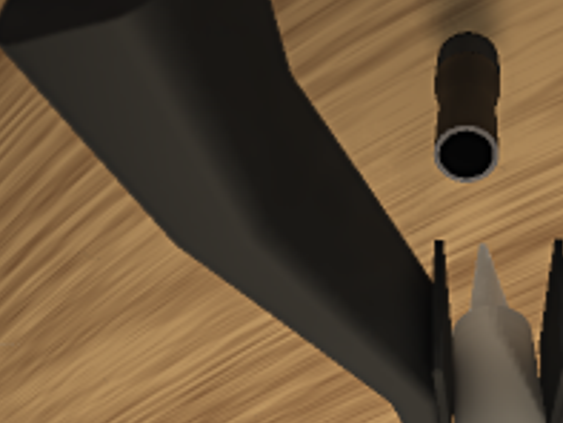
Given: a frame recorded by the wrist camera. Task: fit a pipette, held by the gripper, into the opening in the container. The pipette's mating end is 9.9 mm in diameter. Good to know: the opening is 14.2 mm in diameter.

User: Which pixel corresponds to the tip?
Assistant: (482, 247)

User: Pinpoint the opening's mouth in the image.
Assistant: (466, 154)

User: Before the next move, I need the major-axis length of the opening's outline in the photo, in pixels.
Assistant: 54 px

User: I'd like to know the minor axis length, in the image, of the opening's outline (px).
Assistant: 47 px

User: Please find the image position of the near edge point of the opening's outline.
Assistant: (466, 130)

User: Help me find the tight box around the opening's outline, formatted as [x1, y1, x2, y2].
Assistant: [439, 130, 493, 178]

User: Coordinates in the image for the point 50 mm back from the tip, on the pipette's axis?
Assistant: (497, 395)

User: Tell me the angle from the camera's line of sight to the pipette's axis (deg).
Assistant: 31.7°

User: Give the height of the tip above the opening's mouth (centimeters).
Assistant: 3.95 cm

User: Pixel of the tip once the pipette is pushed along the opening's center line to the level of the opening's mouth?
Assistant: (481, 170)

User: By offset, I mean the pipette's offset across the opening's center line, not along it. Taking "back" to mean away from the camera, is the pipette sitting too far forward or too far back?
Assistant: too far back

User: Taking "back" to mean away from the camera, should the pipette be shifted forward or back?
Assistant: forward

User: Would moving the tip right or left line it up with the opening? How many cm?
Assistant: Left, 0.40 cm

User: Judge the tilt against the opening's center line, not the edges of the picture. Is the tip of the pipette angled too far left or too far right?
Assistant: Too far left

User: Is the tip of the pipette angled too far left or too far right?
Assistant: Too far left
